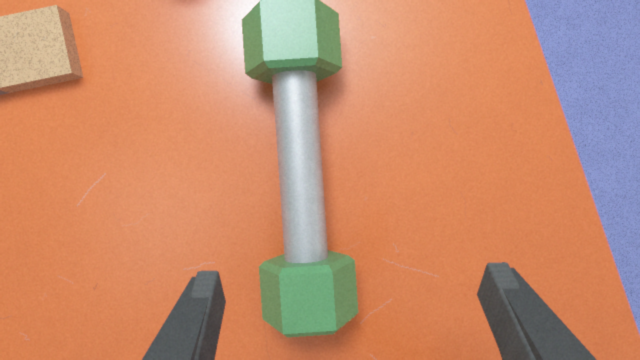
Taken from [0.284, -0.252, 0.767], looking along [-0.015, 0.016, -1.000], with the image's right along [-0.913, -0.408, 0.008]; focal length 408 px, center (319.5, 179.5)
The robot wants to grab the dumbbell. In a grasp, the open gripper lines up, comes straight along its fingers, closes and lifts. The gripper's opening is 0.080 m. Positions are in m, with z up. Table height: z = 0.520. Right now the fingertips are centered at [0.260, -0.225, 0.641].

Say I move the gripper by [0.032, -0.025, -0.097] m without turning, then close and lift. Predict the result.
It's held firmly, and lifts cleanly.
